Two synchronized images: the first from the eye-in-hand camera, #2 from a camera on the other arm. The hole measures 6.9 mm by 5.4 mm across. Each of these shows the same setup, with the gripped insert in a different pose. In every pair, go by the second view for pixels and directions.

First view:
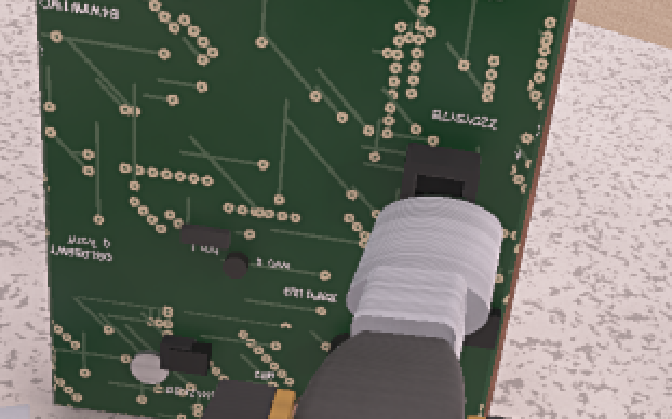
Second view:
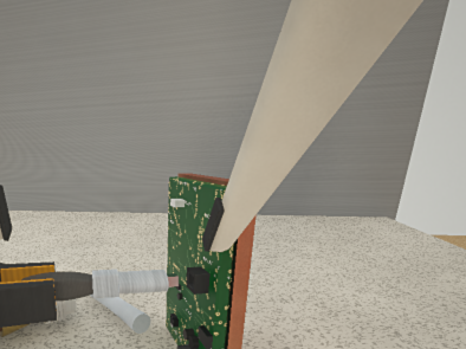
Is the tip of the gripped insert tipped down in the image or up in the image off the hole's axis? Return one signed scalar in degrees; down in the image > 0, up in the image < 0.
2

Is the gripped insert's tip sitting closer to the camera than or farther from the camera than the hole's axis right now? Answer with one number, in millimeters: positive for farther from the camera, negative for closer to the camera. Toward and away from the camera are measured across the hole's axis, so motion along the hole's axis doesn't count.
-1.5

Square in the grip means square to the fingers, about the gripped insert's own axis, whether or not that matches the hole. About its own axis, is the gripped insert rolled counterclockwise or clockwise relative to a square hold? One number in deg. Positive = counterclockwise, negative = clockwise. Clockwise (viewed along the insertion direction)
6

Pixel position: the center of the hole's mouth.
[190, 280]

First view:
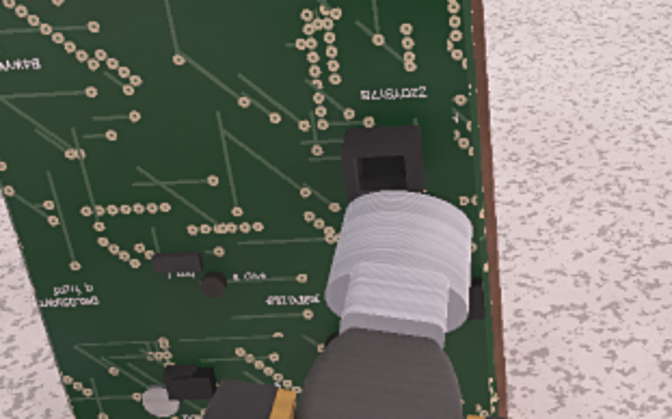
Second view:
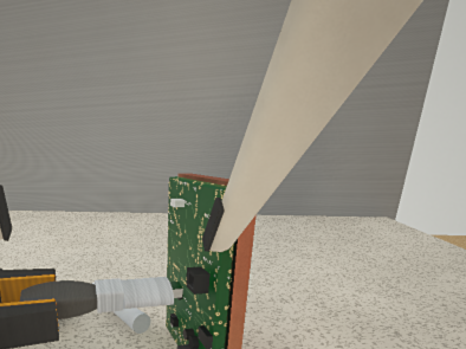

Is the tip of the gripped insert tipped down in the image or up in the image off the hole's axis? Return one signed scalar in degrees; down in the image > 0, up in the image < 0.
0

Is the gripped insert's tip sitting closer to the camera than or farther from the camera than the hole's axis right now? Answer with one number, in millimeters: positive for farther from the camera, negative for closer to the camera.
-3.6

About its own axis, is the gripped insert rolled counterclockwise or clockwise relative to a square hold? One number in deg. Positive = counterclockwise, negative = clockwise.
0

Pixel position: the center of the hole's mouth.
[190, 280]

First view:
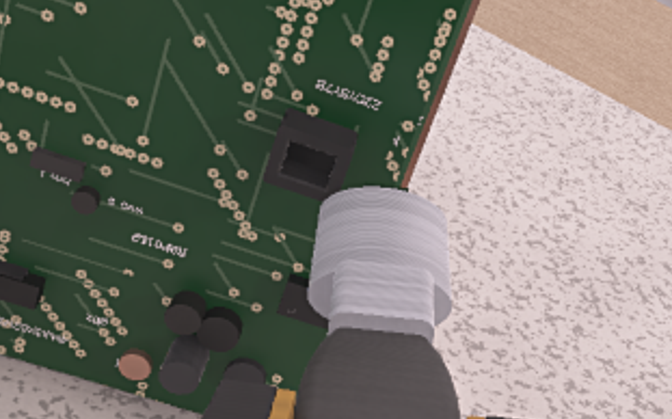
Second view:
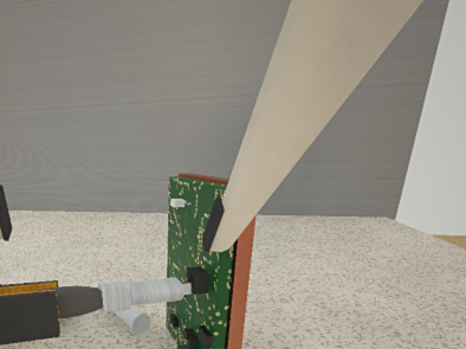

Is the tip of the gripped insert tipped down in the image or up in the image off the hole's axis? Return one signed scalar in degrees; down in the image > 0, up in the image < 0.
-2

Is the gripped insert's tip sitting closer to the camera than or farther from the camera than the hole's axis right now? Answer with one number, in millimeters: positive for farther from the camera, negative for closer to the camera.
-11.3

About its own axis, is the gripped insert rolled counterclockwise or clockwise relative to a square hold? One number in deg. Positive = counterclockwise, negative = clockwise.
0

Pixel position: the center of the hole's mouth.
[190, 280]
